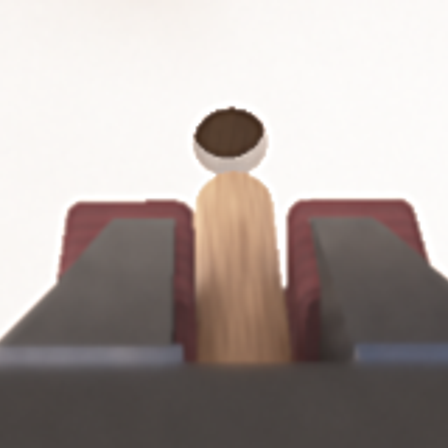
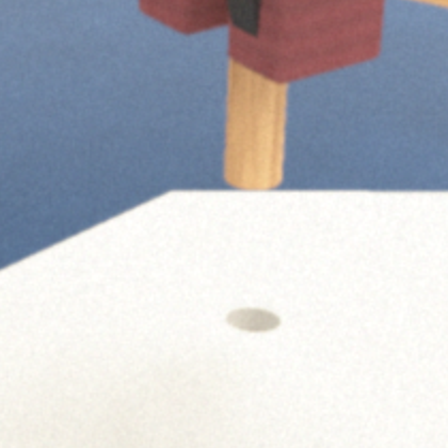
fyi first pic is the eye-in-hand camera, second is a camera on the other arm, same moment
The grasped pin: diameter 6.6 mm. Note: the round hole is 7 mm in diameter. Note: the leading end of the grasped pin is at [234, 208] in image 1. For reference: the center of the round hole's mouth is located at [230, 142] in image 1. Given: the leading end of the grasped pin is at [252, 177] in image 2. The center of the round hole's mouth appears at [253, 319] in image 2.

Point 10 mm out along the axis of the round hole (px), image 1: [236, 187]
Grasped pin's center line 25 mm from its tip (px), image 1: [243, 342]
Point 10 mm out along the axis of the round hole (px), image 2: [258, 245]
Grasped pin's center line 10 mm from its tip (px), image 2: [256, 97]
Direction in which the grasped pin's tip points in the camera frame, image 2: [-0.08, 0.82, 0.57]
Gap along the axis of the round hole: 19.5 mm
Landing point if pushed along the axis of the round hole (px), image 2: [242, 326]
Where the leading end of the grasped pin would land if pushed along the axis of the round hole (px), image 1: [223, 118]

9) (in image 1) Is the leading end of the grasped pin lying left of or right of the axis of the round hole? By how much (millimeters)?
Left, 0.4 mm

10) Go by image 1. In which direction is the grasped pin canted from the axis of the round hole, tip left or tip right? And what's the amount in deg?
Right, 1°

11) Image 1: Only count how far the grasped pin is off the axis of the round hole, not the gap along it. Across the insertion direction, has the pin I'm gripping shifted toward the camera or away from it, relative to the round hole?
It has shifted toward the camera.

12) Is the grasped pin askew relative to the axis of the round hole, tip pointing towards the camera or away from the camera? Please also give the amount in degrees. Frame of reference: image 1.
Away, 3°

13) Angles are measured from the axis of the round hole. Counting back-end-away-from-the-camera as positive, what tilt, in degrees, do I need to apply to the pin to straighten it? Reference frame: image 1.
3 degrees
